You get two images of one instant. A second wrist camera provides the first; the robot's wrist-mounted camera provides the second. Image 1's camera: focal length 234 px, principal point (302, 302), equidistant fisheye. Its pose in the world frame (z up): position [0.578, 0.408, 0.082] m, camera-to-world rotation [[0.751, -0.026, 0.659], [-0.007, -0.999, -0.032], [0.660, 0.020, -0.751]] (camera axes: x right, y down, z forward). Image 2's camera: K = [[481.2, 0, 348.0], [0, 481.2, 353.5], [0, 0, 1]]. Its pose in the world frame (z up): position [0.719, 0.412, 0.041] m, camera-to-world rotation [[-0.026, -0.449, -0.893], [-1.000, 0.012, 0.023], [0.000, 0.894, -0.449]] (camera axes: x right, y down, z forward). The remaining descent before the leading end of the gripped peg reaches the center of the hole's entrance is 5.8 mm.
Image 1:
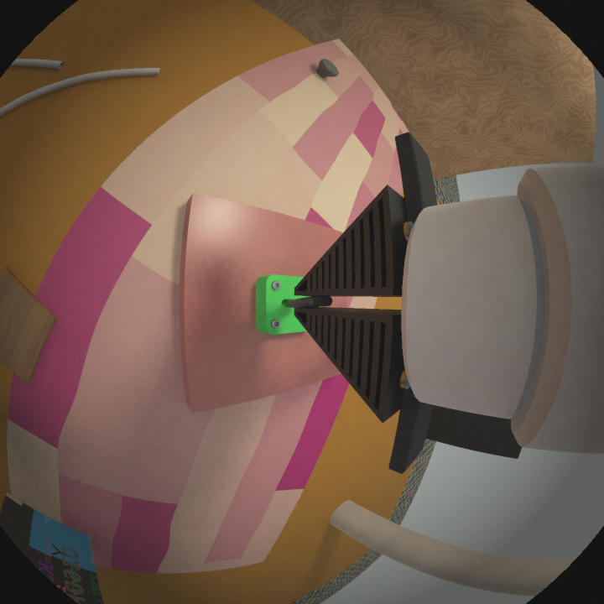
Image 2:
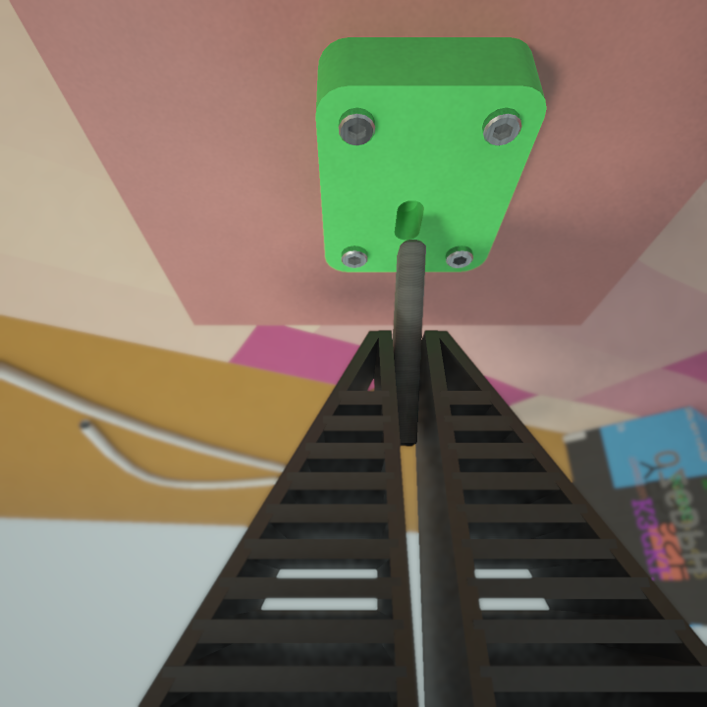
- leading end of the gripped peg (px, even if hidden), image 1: (295, 303)
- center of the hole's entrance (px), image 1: (288, 303)
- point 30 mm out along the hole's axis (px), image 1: (331, 305)
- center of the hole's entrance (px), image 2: (408, 221)
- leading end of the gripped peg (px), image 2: (411, 247)
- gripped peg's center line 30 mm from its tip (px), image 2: (402, 431)
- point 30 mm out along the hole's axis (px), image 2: (420, 383)
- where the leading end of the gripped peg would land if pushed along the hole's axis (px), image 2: (409, 221)
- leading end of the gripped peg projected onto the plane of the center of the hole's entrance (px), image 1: (288, 303)
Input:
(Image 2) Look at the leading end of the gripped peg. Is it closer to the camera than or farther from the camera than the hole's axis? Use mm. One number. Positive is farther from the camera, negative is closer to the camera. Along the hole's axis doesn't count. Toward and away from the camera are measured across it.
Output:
0
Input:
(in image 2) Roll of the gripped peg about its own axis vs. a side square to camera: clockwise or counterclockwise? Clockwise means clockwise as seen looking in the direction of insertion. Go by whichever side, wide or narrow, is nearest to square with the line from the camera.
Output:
clockwise
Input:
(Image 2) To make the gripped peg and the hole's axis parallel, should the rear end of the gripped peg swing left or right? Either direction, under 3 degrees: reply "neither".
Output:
right
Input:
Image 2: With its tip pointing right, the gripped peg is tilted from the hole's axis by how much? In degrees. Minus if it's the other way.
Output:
+7
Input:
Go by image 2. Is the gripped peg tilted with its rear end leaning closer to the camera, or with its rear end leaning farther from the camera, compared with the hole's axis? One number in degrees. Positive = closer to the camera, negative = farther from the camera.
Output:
-20
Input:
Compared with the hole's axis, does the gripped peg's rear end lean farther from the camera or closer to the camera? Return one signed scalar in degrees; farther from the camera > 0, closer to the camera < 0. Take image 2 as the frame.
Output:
+20
